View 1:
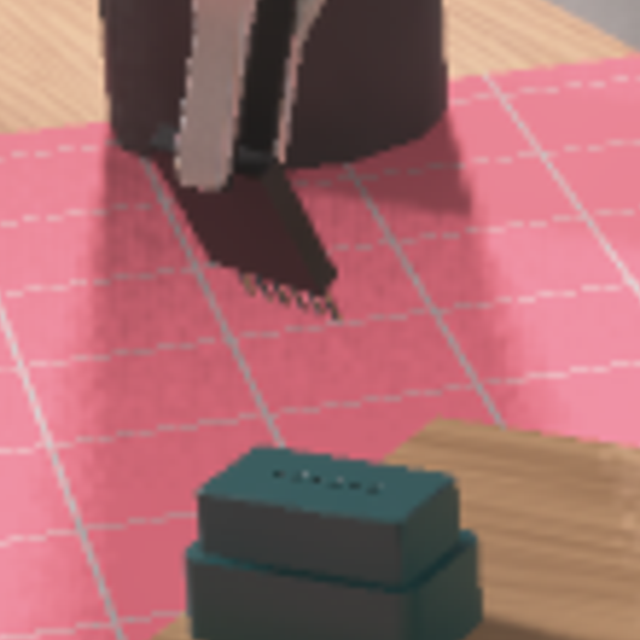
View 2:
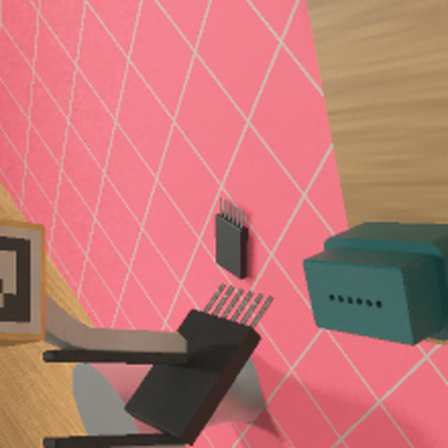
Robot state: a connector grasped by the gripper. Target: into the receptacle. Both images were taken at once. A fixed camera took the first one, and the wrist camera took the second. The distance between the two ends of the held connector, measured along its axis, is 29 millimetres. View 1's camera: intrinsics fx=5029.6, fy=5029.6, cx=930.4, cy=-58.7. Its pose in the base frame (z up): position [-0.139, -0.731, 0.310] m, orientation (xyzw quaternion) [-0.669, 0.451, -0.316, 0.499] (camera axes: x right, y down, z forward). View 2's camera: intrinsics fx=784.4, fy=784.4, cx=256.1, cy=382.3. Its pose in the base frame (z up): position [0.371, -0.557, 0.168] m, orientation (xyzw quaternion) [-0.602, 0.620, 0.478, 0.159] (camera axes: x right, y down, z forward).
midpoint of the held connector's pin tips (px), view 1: x=294, y=306
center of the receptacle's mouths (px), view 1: x=326, y=481
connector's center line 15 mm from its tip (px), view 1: x=252, y=228
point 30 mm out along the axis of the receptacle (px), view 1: x=309, y=239
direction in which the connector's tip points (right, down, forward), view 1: [0.23, 0.65, 0.73]
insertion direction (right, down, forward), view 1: [0.03, 0.95, 0.30]
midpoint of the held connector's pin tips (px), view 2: x=247, y=290
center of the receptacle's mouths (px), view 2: x=354, y=301
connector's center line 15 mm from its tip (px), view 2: x=201, y=358
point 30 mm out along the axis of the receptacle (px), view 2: x=227, y=363
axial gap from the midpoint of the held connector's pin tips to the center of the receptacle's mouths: 17.9 mm
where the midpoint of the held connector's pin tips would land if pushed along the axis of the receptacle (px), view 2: x=320, y=258
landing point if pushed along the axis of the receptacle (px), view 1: x=304, y=447

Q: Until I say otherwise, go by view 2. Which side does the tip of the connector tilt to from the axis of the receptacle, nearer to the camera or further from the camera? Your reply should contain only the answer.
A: nearer

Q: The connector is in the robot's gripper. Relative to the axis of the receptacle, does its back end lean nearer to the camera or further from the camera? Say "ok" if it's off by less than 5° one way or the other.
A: further

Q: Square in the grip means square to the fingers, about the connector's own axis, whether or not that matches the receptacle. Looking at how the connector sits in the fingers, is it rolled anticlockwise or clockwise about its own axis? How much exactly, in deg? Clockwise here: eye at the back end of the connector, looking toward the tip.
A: 29° clockwise

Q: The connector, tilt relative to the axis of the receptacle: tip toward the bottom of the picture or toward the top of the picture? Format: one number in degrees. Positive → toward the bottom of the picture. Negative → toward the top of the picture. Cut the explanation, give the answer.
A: -30

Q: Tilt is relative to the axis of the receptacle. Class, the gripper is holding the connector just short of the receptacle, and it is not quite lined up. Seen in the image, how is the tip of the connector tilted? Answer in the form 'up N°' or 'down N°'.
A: up 30°

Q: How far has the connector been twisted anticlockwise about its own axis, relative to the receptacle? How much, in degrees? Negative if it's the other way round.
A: -9

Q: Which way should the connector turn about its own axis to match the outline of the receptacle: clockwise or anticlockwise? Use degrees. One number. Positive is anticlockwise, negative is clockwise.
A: +9

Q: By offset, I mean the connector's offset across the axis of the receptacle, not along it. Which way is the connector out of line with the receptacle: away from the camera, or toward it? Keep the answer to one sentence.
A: It is out of line away from the camera.

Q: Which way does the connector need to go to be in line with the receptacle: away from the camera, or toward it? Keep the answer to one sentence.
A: It needs to go toward the camera.

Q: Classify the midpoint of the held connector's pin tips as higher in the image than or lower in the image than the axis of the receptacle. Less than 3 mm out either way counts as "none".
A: higher

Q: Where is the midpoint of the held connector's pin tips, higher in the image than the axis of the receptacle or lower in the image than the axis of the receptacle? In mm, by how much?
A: 10.0 mm higher
